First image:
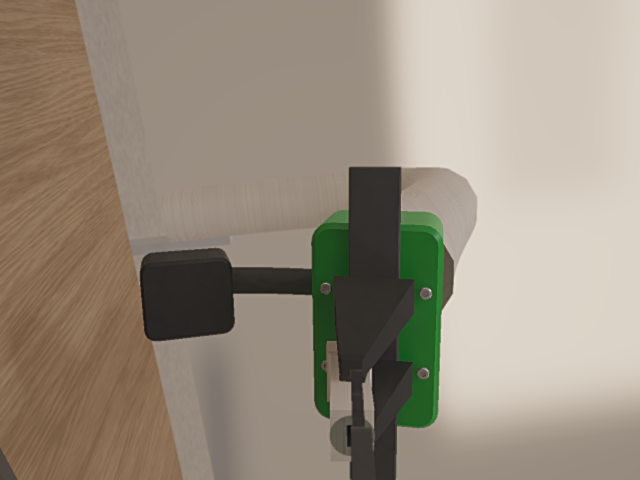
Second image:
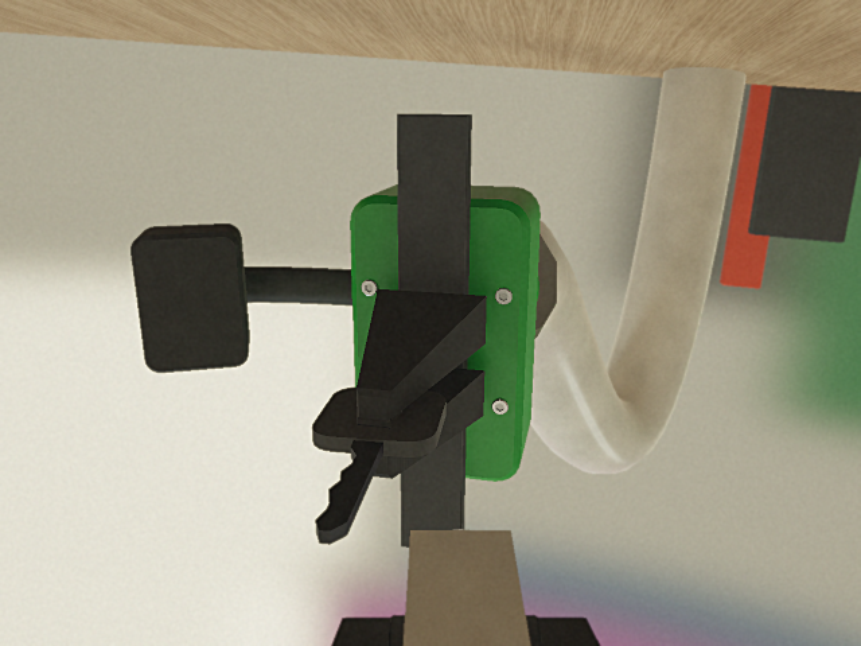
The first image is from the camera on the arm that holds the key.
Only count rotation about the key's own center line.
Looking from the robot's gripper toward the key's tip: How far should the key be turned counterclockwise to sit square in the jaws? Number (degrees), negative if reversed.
0
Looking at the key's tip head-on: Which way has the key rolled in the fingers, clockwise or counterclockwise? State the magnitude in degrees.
0°
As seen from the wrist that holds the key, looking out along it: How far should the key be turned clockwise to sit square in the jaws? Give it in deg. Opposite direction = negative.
0
